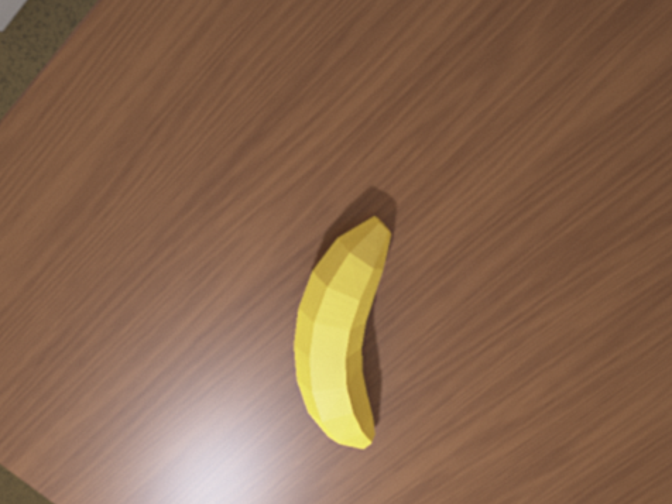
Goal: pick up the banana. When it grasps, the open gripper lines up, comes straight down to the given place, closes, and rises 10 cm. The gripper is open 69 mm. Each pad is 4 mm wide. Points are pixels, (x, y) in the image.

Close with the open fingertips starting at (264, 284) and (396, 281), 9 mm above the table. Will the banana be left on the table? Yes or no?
No
